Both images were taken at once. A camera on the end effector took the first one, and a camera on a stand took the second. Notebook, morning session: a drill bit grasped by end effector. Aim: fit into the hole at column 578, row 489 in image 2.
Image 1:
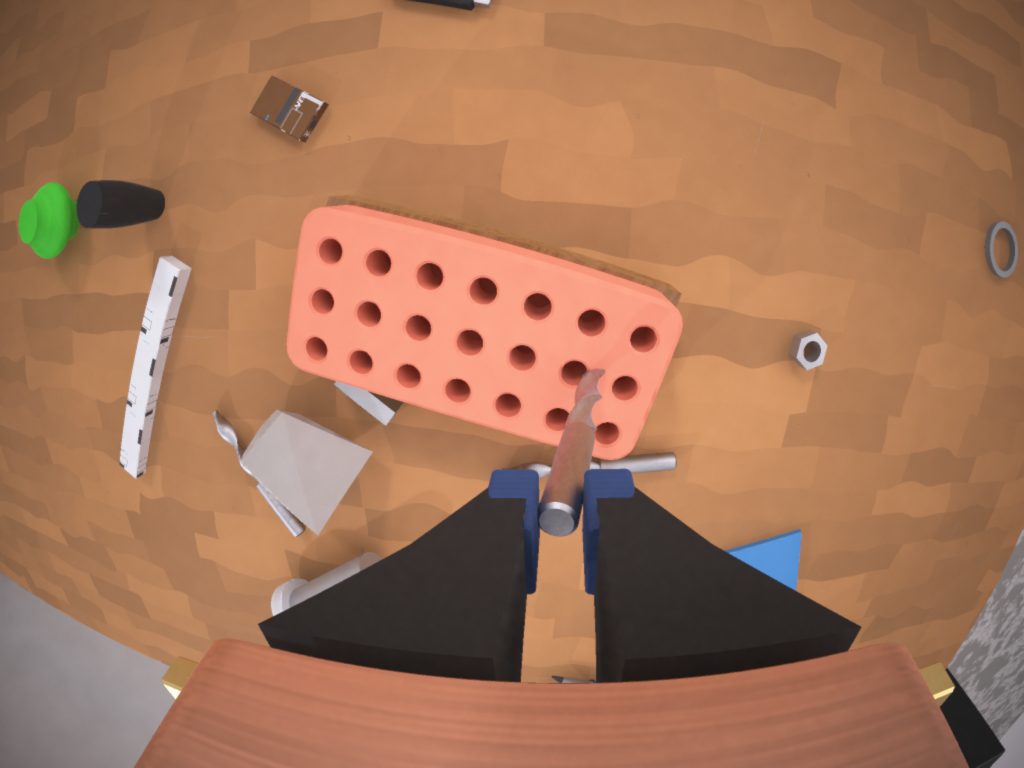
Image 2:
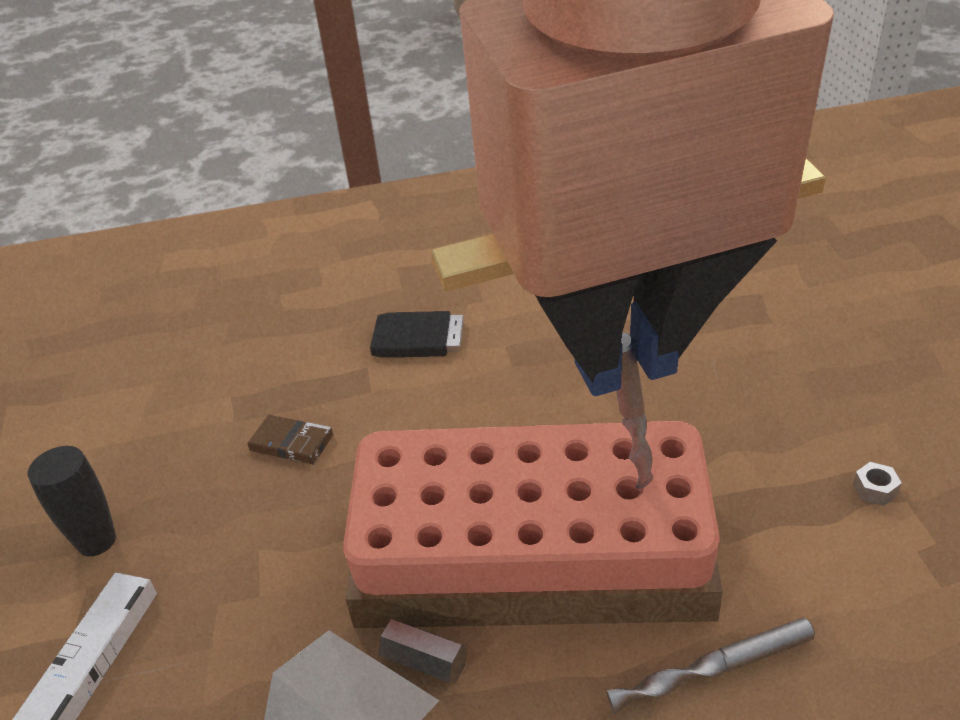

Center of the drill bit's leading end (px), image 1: (593, 374)
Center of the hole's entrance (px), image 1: (522, 358)
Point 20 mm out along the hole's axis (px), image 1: (517, 379)
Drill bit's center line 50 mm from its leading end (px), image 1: (577, 443)
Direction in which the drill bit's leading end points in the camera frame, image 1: [0.23, -0.37, 0.90]
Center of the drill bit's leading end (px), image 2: (644, 481)
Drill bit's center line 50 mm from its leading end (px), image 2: (631, 402)
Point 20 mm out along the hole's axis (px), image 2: (578, 457)
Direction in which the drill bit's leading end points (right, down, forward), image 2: [0.23, 0.64, 0.73]
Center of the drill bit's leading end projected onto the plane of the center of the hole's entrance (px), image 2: (644, 482)
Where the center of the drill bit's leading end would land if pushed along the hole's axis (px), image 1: (593, 373)
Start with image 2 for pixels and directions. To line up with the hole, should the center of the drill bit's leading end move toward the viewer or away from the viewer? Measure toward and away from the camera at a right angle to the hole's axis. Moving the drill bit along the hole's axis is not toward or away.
Toward
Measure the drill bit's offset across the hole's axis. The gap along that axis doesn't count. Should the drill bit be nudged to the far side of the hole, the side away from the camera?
No
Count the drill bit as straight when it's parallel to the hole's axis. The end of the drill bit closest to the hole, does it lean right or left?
It leans right.
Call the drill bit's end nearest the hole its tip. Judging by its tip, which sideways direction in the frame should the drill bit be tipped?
Left
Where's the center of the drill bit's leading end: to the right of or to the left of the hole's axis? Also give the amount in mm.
Right, 25.1 mm
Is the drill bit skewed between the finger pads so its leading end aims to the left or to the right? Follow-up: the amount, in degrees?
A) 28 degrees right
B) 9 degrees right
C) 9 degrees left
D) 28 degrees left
B
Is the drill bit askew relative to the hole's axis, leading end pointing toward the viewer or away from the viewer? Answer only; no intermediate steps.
Away
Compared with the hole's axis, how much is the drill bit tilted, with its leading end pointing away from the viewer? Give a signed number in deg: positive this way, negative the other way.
3
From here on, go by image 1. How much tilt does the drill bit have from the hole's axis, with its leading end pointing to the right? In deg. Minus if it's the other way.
9
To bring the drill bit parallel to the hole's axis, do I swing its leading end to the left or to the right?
Left
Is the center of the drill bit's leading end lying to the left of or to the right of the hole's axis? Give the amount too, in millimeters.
Right, 25.0 mm
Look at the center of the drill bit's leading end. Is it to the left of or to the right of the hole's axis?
Right
